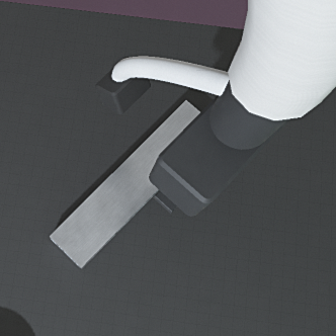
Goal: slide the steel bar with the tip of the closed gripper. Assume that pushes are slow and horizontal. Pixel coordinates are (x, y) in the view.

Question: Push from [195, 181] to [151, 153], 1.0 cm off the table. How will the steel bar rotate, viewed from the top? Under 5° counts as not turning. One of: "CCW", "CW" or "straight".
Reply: CCW
